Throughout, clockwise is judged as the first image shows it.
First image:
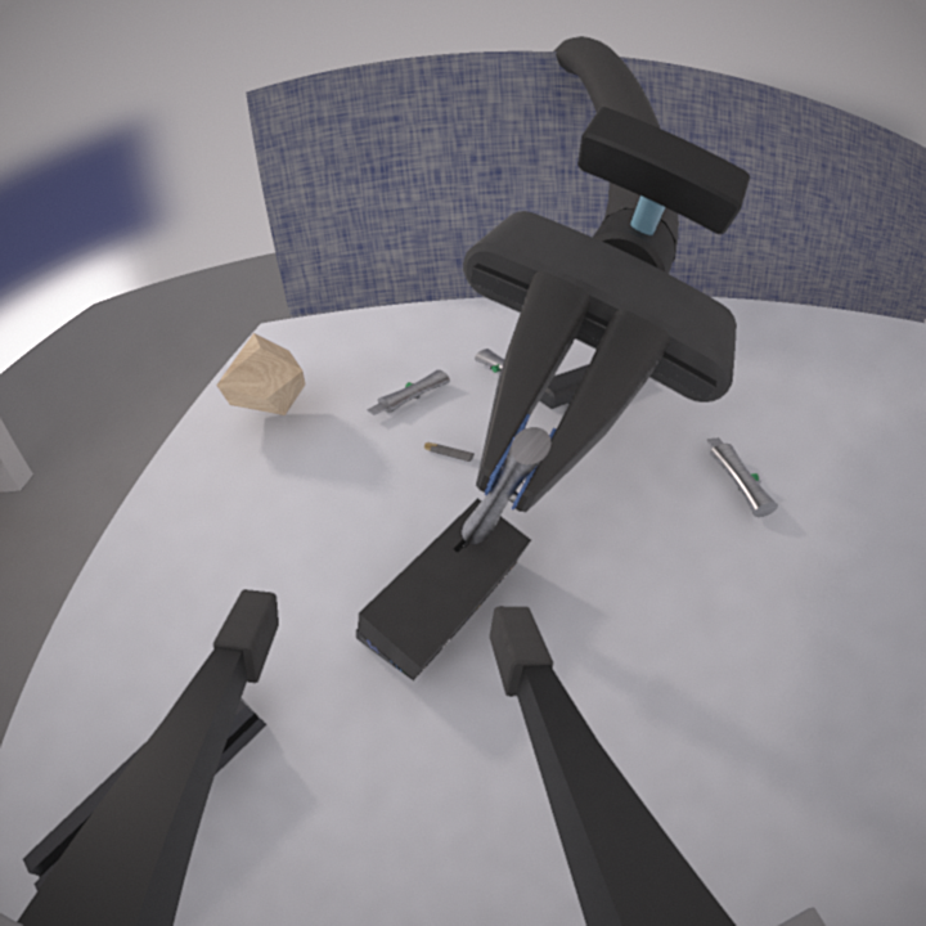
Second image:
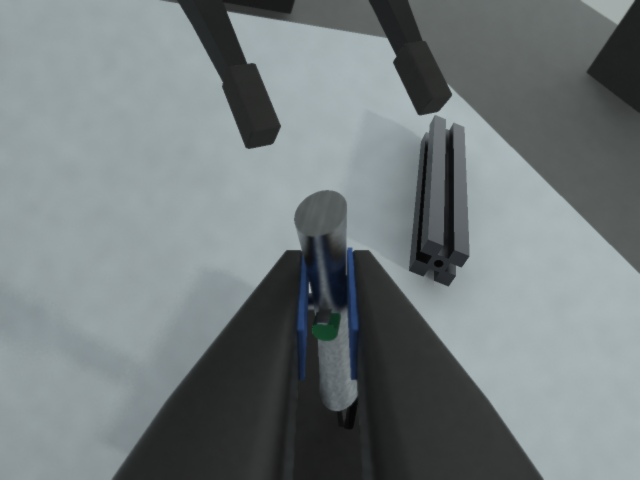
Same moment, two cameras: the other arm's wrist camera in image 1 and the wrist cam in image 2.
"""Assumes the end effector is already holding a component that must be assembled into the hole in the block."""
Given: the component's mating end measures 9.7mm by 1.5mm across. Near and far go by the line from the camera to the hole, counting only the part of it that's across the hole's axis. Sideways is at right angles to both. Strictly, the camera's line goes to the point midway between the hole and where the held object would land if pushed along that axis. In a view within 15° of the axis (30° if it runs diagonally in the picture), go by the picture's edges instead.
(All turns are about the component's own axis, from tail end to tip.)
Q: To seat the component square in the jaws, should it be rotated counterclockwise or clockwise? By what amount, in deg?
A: counterclockwise, 9 degrees

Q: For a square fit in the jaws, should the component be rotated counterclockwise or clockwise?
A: counterclockwise

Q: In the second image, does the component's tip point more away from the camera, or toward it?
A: away

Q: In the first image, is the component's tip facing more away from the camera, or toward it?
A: away
